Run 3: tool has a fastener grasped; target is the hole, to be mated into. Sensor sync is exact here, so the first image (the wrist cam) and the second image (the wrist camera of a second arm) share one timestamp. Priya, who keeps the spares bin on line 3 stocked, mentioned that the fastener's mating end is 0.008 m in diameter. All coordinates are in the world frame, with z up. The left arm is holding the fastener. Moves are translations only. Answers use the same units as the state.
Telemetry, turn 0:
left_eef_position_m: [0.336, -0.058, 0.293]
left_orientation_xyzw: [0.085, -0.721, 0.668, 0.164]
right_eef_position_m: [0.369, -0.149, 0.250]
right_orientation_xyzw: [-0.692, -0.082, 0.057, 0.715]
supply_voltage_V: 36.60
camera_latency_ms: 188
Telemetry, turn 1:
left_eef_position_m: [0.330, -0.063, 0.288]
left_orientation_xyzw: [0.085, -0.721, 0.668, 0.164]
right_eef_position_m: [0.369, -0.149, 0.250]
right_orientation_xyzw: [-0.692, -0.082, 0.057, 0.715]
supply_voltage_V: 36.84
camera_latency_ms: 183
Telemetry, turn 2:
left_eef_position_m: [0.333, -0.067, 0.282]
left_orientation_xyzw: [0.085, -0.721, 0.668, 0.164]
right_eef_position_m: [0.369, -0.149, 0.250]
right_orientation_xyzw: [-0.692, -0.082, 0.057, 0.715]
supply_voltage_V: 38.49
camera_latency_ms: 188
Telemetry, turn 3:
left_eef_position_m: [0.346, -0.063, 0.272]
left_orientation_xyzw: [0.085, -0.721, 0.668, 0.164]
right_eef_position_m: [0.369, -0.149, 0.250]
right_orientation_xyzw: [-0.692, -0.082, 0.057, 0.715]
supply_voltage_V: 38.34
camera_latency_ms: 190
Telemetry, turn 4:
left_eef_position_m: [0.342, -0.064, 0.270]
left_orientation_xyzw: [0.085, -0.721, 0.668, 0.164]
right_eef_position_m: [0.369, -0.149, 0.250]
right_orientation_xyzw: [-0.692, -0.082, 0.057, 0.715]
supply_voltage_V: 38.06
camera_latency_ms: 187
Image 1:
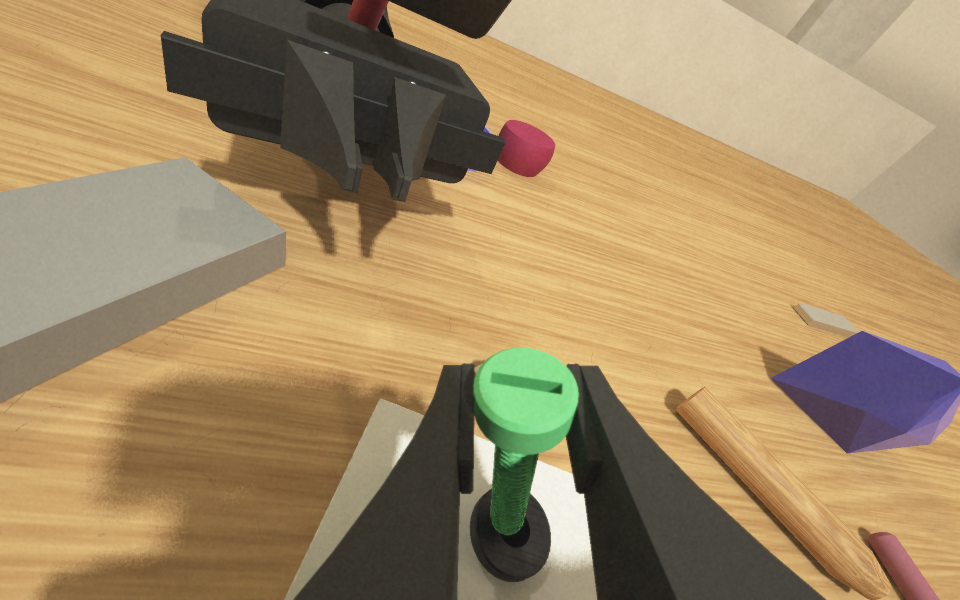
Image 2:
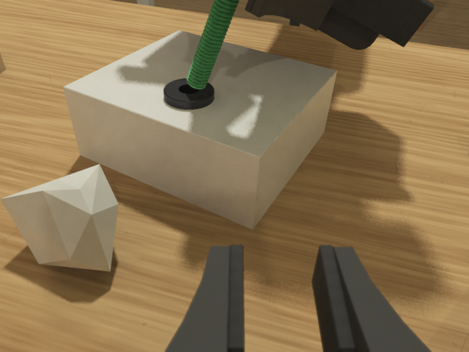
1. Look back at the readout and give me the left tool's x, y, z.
[0.342, -0.064, 0.270]
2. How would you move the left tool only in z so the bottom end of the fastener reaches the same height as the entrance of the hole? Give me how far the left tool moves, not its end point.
[0.000, 0.000, -0.004]
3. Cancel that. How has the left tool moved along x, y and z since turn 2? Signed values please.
[0.009, 0.003, -0.012]
